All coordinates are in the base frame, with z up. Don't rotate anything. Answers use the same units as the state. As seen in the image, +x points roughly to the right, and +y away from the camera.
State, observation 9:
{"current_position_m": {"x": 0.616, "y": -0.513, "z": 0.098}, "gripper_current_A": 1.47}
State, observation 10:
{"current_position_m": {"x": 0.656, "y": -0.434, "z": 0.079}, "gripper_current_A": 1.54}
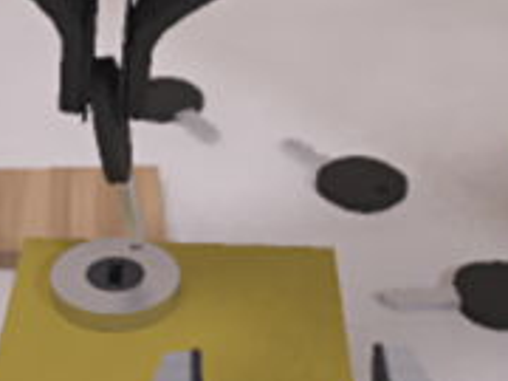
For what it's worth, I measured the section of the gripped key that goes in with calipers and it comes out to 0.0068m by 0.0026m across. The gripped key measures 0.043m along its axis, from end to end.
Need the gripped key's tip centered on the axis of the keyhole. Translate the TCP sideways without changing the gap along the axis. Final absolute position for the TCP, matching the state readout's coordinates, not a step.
{"x": 0.651, "y": -0.436, "z": 0.079}

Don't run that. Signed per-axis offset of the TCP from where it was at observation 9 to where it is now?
{"x": 0.040, "y": 0.079, "z": -0.019}

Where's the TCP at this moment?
{"x": 0.656, "y": -0.434, "z": 0.079}
